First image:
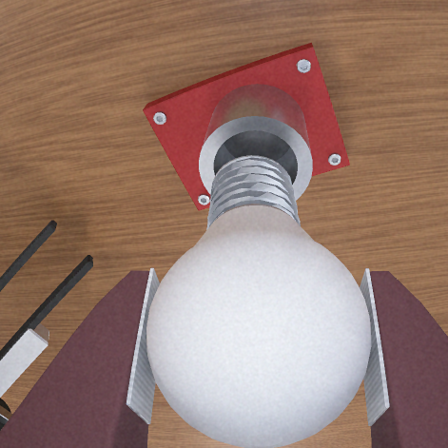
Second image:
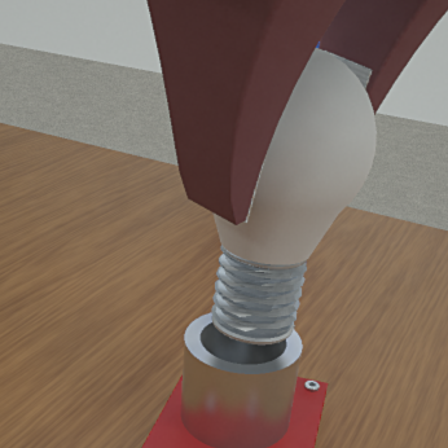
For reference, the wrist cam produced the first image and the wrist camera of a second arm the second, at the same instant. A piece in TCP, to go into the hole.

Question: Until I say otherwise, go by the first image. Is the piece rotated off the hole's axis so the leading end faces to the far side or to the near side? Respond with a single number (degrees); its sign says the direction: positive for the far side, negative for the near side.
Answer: -0.9
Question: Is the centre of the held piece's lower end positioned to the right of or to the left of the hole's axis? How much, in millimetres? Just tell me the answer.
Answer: Left, 0.8 mm
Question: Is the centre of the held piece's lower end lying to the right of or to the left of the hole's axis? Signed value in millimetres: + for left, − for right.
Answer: 0.8
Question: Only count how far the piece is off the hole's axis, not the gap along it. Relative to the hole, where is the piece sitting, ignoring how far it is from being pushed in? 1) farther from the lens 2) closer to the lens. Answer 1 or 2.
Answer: 1
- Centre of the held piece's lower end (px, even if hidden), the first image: (251, 188)
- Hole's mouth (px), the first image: (255, 168)
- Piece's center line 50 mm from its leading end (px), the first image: (257, 317)
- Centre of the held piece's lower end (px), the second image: (252, 324)
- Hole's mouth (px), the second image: (243, 339)
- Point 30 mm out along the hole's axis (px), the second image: (253, 252)
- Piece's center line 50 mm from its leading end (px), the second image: (280, 162)
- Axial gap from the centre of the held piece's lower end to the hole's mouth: 7.2 mm
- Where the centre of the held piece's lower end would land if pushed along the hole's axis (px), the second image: (249, 344)
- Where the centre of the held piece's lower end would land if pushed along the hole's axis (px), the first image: (252, 176)
